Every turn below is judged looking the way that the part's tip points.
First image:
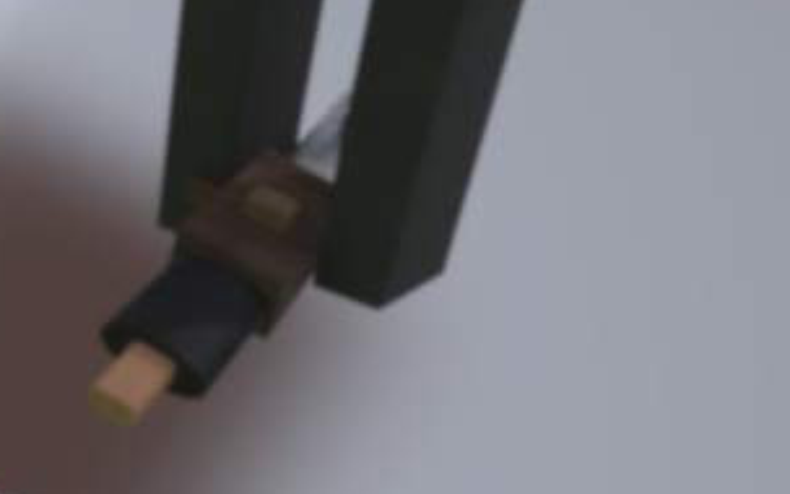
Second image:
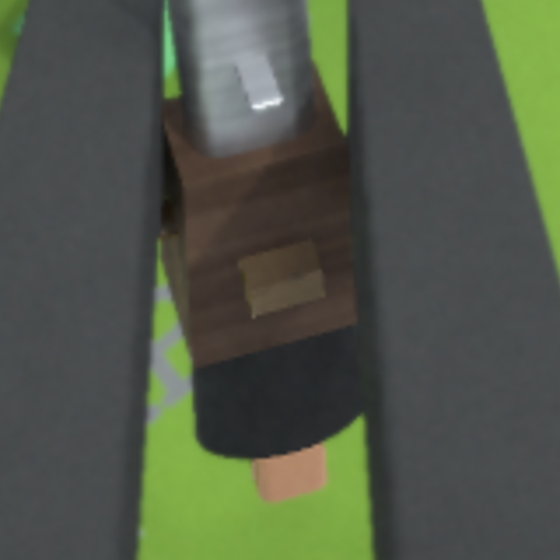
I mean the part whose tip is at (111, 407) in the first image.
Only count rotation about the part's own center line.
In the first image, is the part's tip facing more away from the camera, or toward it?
Toward
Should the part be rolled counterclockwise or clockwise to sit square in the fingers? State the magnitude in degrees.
Clockwise, 15 degrees
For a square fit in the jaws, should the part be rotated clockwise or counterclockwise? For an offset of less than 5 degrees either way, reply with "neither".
Clockwise
